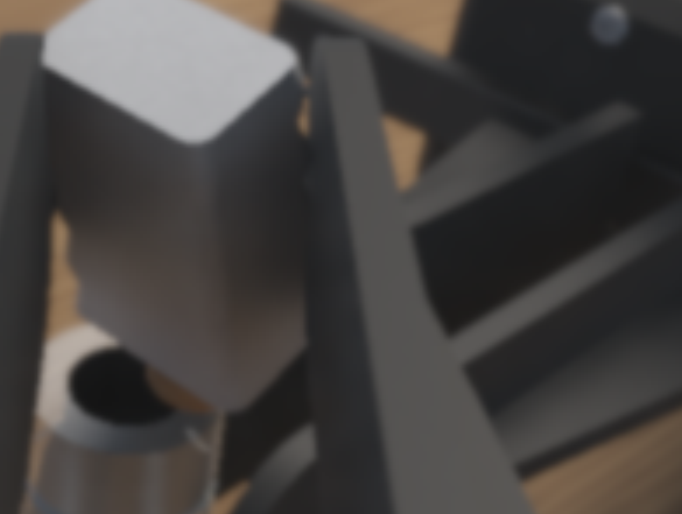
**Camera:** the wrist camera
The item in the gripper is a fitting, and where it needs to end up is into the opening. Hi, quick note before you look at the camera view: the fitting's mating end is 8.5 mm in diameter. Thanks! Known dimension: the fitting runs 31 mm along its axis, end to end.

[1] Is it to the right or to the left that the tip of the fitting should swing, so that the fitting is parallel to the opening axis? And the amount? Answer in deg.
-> left, 9°

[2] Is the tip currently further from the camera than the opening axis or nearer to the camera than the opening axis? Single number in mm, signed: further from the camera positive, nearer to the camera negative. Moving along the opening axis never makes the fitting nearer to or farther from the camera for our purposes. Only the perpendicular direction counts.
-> 0

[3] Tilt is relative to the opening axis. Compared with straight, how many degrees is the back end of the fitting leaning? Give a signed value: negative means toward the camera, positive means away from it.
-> -12°

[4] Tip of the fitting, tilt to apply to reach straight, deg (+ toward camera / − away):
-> 12°

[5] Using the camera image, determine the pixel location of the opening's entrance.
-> [127, 384]

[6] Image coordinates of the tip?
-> [204, 366]

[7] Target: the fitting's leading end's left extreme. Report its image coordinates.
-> [150, 366]

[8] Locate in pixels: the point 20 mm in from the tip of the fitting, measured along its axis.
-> [178, 176]

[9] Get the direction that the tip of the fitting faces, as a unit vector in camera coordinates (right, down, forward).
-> [0.09, 0.78, 0.62]

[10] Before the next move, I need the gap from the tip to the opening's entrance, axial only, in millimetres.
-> 3 mm

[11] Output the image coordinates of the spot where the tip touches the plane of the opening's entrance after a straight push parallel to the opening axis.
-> [201, 393]

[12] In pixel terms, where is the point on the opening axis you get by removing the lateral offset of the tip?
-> [129, 356]

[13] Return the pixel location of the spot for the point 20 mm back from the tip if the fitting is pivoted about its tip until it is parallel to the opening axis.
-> [229, 137]
